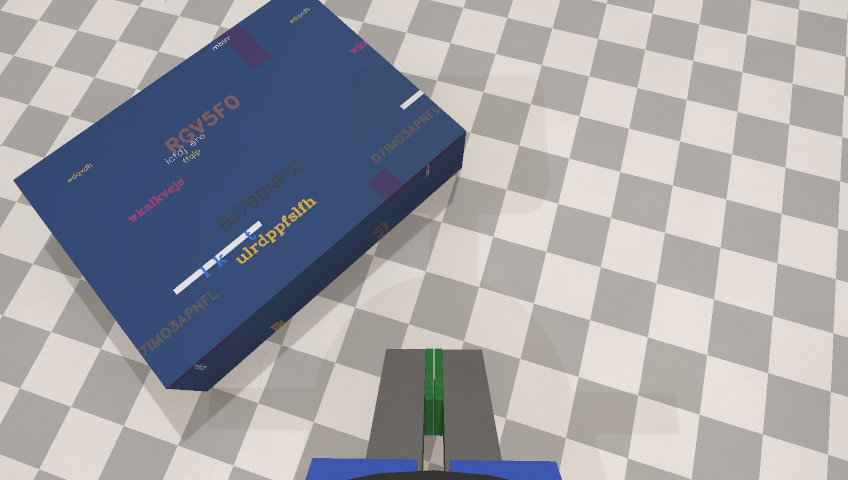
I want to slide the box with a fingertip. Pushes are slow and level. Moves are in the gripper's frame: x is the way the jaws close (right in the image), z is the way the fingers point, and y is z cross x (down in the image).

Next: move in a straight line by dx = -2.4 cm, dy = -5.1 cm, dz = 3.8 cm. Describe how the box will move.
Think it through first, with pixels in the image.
The push goes from (433, 364) to (365, 174).
In the image, it goes mostly up.
The center of mass is at (255, 173).
The push's line passes right of the center of mass.
Pushing up, right of the center of mass, turns it counterclockwise.
Answer: It slides, and turns counterclockwise by about 20° (seen from above).
